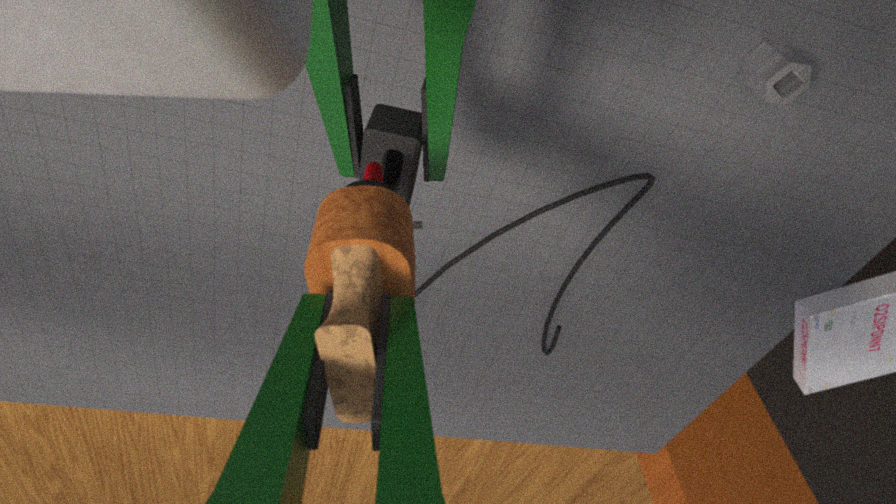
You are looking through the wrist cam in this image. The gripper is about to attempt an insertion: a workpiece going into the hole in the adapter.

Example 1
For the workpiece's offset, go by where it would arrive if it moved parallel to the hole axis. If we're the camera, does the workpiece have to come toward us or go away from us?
away from us
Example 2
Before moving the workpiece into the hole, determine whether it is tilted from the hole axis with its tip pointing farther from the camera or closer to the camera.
Farther
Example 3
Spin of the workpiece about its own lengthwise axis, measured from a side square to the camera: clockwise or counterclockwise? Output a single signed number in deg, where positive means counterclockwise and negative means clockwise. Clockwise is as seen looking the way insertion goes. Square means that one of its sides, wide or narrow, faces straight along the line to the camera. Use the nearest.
12
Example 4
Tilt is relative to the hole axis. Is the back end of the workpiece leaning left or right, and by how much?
Right, 6°
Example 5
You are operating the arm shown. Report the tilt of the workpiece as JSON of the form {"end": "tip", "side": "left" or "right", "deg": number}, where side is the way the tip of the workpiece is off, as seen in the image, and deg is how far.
{"end": "tip", "side": "left", "deg": 6}
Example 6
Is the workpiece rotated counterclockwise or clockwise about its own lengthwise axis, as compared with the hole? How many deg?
Counterclockwise, 12°
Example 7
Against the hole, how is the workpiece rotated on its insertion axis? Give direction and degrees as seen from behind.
Anticlockwise 12°
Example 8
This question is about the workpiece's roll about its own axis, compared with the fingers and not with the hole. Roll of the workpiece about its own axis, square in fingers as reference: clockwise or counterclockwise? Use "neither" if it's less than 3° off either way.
Counterclockwise
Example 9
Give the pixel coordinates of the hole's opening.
(392, 175)
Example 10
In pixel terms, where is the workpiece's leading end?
(376, 183)
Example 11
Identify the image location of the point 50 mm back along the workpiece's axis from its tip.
(361, 299)
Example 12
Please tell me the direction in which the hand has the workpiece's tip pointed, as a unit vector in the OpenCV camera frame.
[-0.02, -0.66, 0.75]
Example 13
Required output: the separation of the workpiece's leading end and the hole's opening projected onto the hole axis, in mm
11 mm
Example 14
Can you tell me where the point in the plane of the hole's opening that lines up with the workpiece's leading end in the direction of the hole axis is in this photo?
(383, 163)
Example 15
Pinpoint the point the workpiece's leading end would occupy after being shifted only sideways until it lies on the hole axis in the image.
(385, 195)
